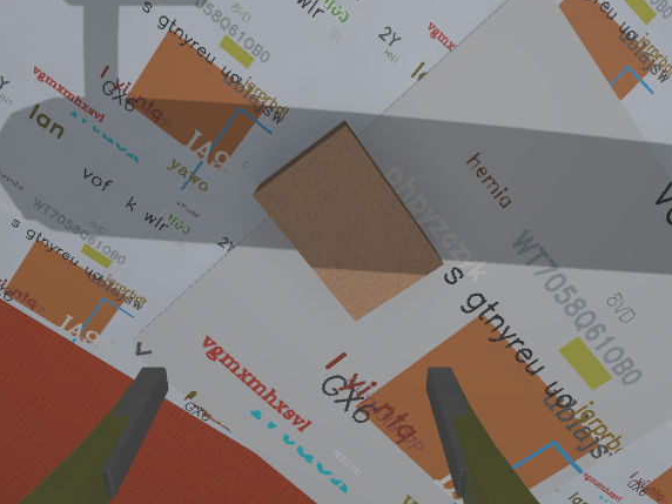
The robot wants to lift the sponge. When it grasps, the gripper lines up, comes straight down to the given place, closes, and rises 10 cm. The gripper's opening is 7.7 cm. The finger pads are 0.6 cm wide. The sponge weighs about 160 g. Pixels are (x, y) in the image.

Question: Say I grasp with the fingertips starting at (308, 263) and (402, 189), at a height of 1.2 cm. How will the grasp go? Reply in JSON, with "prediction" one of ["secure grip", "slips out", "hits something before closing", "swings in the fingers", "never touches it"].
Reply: {"prediction": "secure grip"}
